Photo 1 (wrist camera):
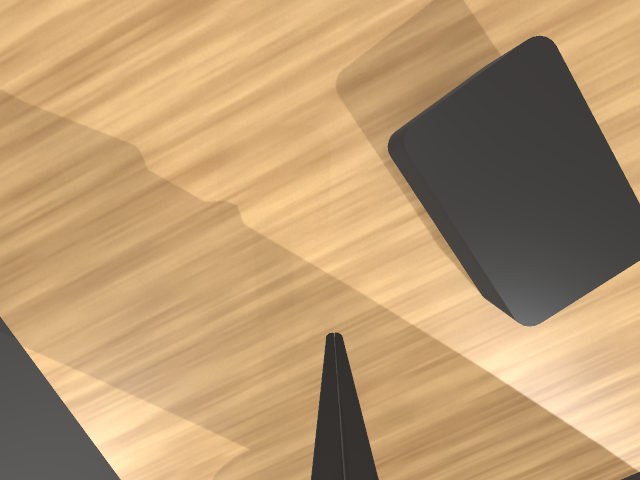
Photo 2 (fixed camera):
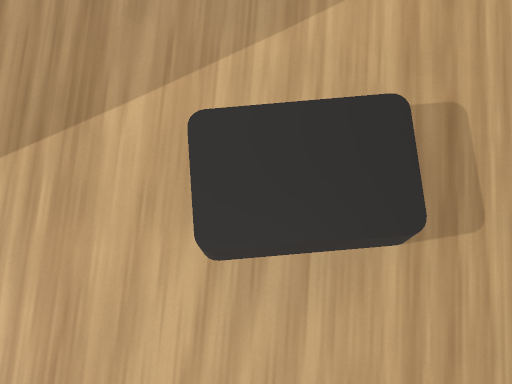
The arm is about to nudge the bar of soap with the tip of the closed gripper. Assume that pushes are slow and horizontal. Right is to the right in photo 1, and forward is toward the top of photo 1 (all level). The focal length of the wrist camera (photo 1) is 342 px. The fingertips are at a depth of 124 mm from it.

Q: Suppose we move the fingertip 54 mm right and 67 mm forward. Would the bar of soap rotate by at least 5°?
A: Yes

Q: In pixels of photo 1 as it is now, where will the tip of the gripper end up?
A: [499, 143]
